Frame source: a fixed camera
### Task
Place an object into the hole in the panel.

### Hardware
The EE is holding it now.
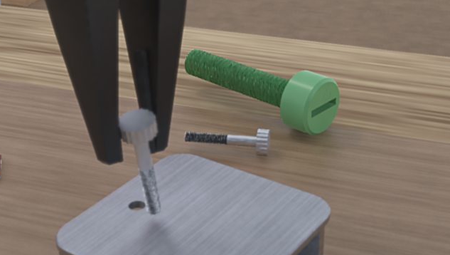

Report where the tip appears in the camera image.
[154, 210]
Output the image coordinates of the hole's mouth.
[137, 205]
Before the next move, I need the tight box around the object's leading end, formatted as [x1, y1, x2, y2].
[147, 205, 161, 215]
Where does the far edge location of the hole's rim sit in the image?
[136, 200]
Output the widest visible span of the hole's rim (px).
18
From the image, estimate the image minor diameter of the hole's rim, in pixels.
10
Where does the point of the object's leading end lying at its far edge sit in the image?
[153, 205]
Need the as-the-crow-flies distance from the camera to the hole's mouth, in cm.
22.1 cm
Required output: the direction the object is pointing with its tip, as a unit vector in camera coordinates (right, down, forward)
[0.13, 0.81, 0.57]
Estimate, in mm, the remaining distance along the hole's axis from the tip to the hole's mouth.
2.6 mm
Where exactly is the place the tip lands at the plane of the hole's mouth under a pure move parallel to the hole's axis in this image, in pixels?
[154, 218]
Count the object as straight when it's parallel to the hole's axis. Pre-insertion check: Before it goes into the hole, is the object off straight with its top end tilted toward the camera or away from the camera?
Its top end is tilted 10° toward the camera.
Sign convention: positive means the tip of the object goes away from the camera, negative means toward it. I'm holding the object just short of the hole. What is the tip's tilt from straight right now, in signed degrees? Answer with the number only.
10
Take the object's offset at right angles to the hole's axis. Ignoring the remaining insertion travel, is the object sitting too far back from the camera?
No.
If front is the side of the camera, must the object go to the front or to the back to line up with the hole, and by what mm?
To the back, 7.1 mm.
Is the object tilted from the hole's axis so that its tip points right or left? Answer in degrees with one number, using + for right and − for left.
6
